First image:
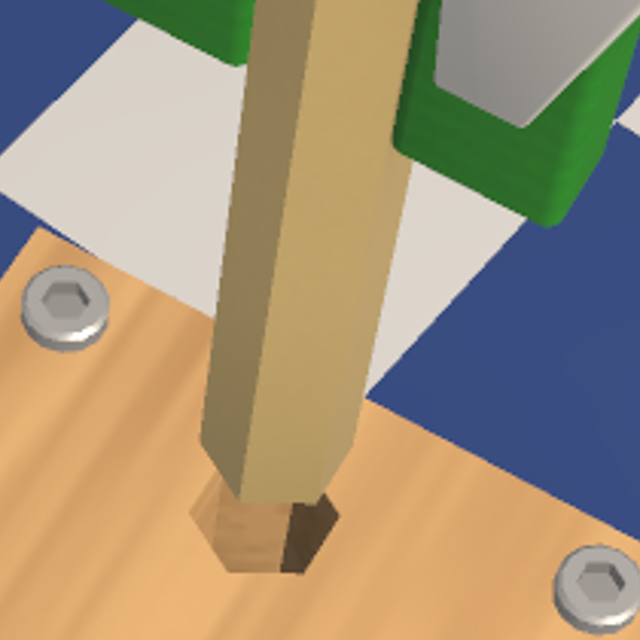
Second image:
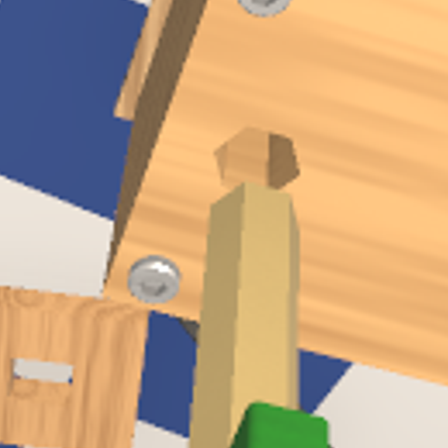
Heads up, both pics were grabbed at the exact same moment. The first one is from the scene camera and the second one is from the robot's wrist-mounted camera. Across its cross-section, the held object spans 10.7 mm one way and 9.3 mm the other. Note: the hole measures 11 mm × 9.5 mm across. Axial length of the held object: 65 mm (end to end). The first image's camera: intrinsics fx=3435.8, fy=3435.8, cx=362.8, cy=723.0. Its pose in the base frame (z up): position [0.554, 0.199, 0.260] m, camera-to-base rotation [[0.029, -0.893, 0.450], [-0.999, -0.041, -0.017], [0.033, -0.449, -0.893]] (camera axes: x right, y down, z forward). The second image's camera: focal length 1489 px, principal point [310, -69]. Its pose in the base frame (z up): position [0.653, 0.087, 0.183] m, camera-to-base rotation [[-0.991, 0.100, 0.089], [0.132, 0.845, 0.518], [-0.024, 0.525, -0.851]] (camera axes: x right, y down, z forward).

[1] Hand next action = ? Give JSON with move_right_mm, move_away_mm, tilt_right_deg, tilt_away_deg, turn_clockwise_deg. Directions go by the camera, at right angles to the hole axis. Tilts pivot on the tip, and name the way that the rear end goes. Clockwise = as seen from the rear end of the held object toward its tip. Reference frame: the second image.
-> {"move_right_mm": -0.1, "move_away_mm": 0.0, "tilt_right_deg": 0, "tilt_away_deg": 0, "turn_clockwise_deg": 0}
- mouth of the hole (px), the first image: [264, 514]
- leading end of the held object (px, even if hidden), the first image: [275, 447]
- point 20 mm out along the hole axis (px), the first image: [288, 374]
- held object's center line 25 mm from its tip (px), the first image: [308, 254]
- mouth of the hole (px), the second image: [257, 163]
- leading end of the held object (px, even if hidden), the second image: [255, 215]
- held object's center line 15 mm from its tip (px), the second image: [250, 304]
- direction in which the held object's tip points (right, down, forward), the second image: [0.00, -0.46, 0.89]
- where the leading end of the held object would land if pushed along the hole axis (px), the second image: [257, 163]
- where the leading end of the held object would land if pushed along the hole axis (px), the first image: [264, 514]
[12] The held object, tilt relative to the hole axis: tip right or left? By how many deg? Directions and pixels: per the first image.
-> 0.0°
